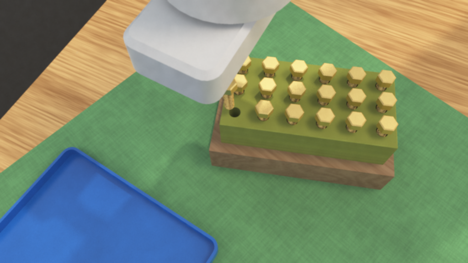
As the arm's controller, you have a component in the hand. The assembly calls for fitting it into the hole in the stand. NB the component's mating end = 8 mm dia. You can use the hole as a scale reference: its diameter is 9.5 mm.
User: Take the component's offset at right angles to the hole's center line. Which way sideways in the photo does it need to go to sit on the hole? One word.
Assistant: right
